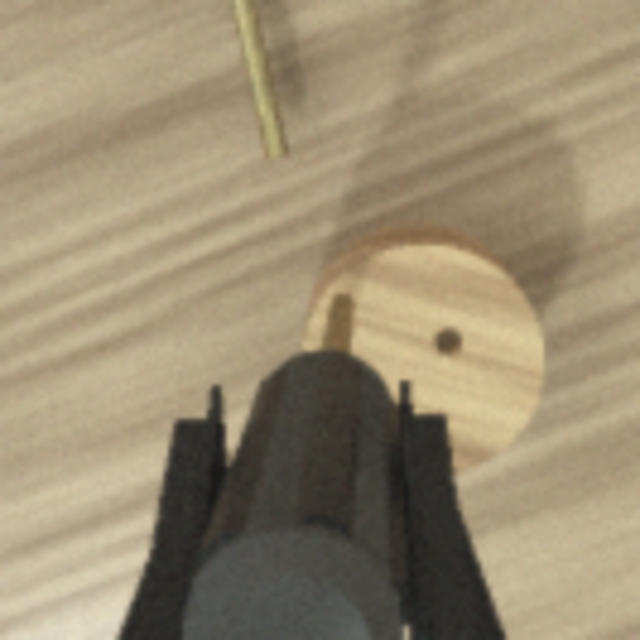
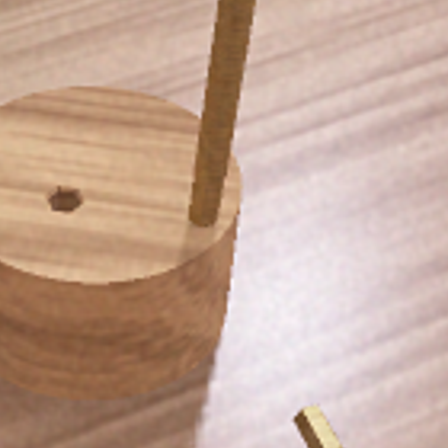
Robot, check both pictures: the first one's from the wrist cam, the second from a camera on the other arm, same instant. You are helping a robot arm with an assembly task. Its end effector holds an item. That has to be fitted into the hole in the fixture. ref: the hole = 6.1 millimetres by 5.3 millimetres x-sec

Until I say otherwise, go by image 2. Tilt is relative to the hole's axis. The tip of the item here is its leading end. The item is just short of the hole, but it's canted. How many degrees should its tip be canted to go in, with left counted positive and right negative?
-2°

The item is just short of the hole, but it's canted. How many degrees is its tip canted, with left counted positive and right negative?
+2°

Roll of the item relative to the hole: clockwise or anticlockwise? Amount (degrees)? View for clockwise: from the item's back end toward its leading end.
Unclear from this view: probably between 2° clockwise and 34° anticlockwise. I'd look again from closer, or from another side.

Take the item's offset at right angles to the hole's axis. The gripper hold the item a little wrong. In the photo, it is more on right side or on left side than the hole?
Right side

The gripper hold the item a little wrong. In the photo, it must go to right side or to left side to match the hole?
Left side

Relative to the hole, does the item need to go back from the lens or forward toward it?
Back from the lens, 4.4 mm.

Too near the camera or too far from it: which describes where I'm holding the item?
Too near the camera.
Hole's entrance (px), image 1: (448, 341)
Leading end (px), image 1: (342, 304)
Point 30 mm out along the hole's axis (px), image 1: (463, 381)
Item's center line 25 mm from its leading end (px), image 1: (338, 331)
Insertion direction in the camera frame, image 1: [0.01, -0.18, 0.98]
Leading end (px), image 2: (203, 218)
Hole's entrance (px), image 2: (64, 199)
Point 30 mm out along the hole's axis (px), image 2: (65, 49)
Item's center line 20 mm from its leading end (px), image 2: (218, 121)
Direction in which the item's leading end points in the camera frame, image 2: [-0.05, 0.62, 0.78]
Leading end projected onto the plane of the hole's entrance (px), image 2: (202, 223)
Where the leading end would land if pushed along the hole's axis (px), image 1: (342, 302)

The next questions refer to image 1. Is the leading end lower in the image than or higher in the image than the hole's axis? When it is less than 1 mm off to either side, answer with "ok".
Higher

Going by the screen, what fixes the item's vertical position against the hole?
Bring it lower
